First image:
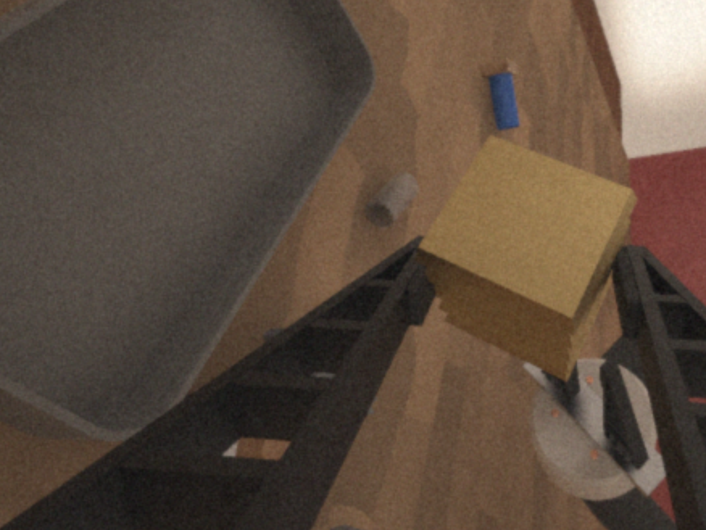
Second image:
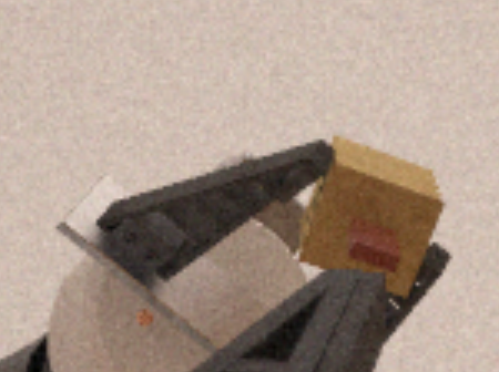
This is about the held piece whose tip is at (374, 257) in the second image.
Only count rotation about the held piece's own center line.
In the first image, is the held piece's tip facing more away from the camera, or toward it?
Away
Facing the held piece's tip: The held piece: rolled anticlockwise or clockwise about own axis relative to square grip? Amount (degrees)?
Anticlockwise, 23°
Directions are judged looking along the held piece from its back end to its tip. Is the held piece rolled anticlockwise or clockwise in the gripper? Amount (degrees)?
Clockwise, 23°
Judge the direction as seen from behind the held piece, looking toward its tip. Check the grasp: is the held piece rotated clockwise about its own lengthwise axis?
Yes
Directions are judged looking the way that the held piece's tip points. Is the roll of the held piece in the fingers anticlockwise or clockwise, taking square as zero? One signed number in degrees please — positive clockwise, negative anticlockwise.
+23
